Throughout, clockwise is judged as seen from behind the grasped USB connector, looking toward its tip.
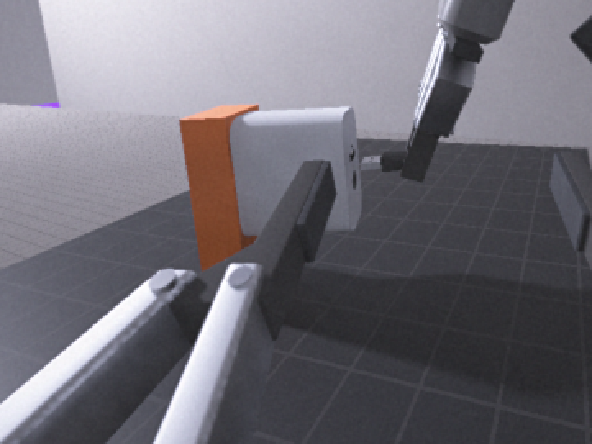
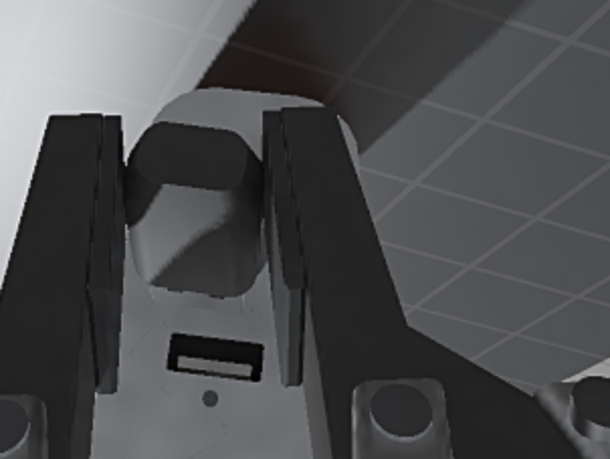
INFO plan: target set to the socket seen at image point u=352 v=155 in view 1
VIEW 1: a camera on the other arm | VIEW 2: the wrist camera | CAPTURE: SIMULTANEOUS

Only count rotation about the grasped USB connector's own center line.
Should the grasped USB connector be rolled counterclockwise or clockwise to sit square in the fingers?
Counterclockwise
